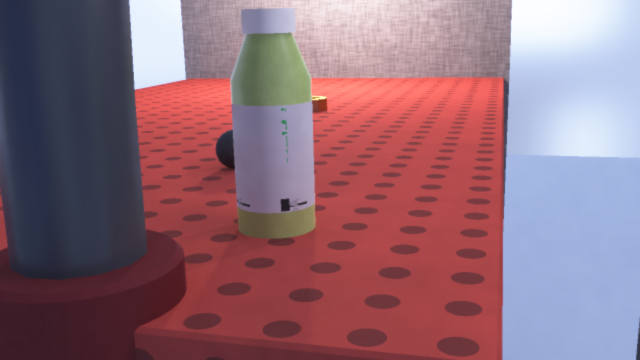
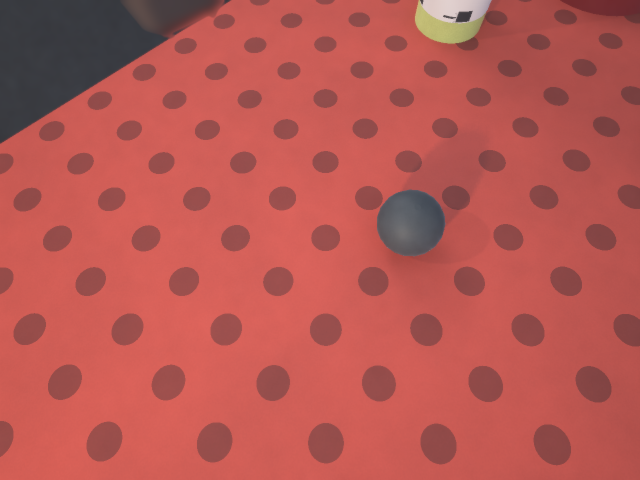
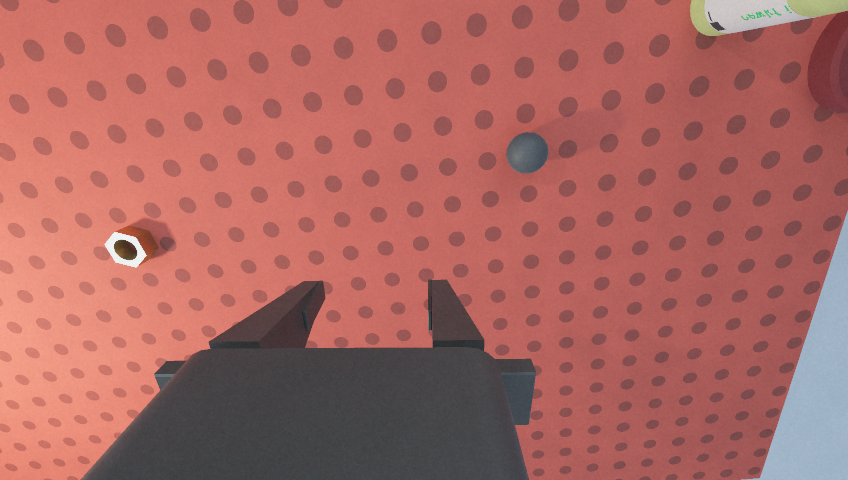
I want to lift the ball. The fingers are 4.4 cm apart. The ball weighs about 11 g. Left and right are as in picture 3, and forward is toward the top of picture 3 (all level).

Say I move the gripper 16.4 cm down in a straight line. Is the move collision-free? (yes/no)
yes
